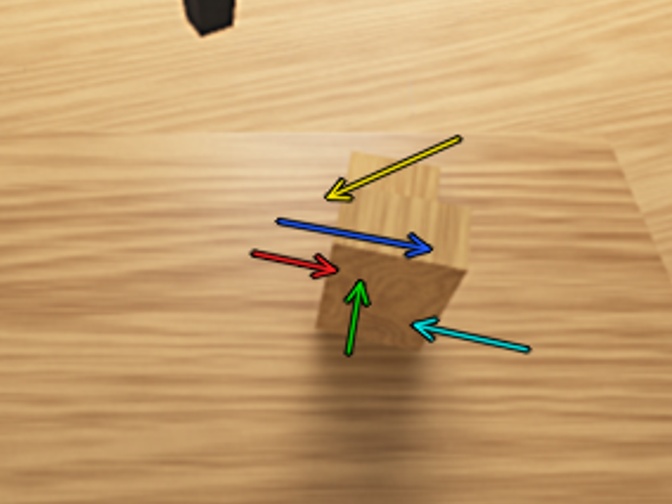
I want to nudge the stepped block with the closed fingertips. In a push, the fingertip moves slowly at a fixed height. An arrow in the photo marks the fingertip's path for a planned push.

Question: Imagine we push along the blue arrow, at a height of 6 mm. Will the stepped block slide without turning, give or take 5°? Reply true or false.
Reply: false
